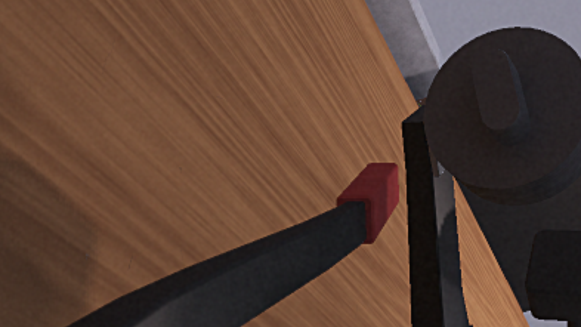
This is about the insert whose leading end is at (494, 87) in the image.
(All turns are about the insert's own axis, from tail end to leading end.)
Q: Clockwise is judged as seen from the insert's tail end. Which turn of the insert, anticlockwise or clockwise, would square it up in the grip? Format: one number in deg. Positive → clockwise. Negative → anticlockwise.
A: -15

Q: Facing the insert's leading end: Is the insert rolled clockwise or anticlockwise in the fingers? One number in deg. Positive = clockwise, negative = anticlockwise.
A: -15

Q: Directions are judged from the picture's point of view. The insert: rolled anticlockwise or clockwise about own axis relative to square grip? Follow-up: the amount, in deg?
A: anticlockwise, 15°

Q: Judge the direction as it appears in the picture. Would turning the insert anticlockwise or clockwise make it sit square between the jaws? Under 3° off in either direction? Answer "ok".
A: clockwise
